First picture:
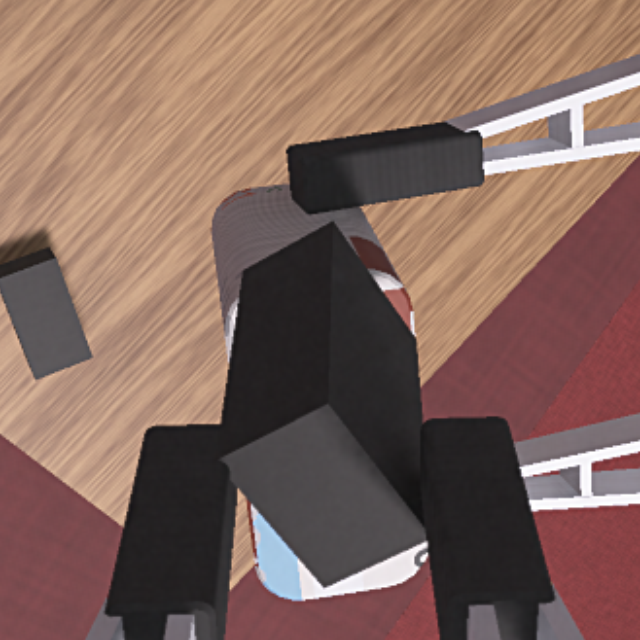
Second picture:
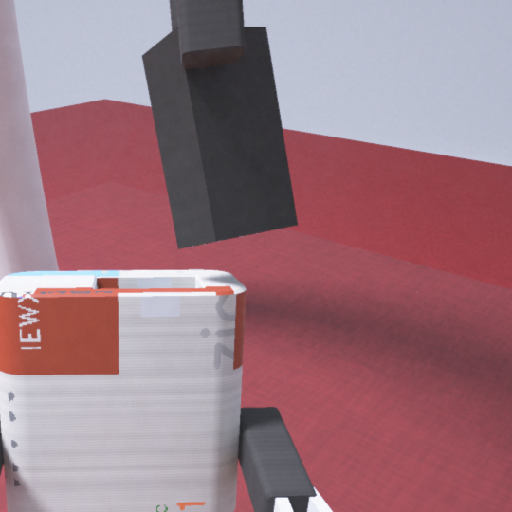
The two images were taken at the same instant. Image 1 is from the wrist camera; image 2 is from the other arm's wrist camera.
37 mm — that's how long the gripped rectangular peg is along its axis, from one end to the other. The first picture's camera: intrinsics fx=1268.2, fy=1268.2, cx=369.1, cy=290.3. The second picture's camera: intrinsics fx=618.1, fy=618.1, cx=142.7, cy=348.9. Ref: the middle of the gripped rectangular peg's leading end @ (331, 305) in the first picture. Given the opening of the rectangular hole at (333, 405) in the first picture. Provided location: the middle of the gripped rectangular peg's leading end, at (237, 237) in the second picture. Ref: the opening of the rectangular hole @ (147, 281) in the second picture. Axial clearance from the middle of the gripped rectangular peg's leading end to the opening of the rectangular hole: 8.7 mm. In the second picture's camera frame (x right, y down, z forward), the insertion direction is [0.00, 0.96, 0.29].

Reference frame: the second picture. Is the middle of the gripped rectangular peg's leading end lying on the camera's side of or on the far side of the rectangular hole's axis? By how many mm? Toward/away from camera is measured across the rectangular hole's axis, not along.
far side, 1.9 mm

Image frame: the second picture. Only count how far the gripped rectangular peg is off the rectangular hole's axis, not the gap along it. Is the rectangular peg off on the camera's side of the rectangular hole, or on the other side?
the other side

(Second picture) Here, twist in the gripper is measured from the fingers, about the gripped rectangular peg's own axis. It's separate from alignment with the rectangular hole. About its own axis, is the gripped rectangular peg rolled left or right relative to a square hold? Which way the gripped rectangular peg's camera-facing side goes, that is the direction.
right

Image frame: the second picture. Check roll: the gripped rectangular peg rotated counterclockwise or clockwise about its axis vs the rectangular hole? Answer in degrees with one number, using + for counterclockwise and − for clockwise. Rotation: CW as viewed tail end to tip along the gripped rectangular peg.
27.5

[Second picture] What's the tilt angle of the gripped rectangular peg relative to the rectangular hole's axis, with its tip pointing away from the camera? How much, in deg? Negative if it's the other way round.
-7.7

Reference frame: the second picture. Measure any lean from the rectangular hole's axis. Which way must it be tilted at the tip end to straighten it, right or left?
left

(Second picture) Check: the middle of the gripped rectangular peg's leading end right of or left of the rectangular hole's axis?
right

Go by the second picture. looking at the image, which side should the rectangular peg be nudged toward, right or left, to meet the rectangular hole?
left
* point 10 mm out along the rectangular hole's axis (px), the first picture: (343, 437)
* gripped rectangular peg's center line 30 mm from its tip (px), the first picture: (327, 454)
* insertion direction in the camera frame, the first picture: [-0.15, -0.33, 0.93]
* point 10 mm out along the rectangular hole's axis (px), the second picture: (147, 231)
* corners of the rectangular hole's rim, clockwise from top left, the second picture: (96, 275), (195, 274), (204, 287), (94, 288)
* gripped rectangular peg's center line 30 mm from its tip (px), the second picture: (210, 81)
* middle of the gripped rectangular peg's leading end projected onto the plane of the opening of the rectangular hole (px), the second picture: (235, 280)
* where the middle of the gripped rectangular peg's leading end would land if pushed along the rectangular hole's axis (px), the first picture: (322, 282)

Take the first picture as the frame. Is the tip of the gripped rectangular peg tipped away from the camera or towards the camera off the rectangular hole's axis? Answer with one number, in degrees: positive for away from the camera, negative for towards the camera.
-8.9

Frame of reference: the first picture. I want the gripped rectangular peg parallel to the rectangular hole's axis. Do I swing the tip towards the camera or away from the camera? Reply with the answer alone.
away

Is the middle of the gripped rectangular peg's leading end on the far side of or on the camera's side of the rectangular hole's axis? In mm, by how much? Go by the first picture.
camera's side, 17.4 mm

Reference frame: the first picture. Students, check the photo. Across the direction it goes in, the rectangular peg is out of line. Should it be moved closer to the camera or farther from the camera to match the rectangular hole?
Farther
